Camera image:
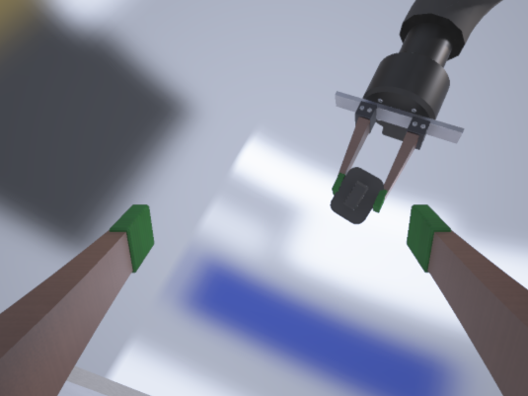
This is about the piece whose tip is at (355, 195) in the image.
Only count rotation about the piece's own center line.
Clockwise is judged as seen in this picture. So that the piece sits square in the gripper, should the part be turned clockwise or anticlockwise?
Anticlockwise

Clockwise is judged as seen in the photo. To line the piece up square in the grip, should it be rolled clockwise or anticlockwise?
Anticlockwise
